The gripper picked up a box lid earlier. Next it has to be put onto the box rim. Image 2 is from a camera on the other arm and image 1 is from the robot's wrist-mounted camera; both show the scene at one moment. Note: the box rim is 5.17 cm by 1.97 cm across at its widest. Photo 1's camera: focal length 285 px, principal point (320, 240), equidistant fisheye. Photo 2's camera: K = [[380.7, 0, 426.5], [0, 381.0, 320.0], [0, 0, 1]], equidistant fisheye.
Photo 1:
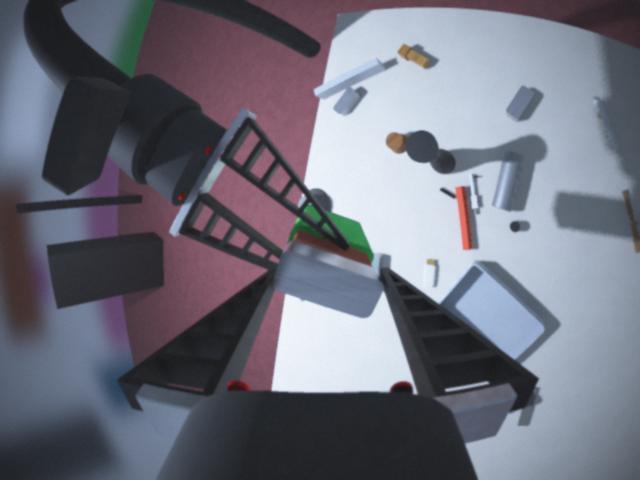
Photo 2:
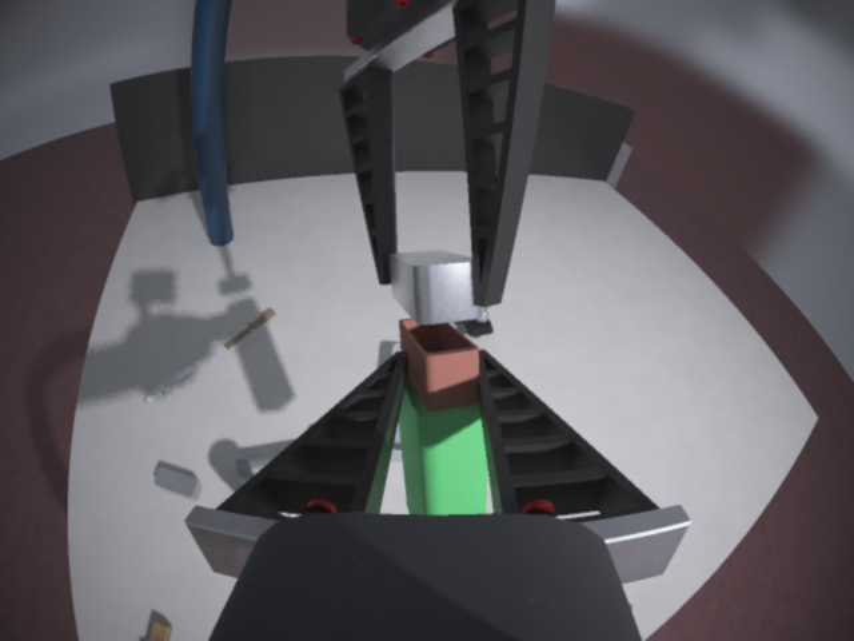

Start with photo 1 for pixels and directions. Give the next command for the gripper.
It's lined up and straight, so guide it straight on.
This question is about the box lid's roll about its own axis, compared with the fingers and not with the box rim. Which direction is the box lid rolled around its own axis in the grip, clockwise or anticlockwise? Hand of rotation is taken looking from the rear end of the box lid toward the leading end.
clockwise
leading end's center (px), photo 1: (328, 272)
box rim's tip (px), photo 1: (328, 265)
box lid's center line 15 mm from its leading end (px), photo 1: (328, 283)
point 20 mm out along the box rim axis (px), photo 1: (328, 279)
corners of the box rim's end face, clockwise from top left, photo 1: (293, 237), (373, 265), (361, 292), (284, 266)
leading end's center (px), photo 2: (432, 304)
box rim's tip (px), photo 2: (433, 332)
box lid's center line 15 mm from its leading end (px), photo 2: (430, 266)
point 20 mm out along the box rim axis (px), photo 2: (431, 282)
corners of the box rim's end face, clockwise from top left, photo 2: (397, 319), (439, 314), (481, 349), (425, 357)
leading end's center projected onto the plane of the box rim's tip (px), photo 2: (433, 332)
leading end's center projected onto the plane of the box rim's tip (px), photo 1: (328, 265)
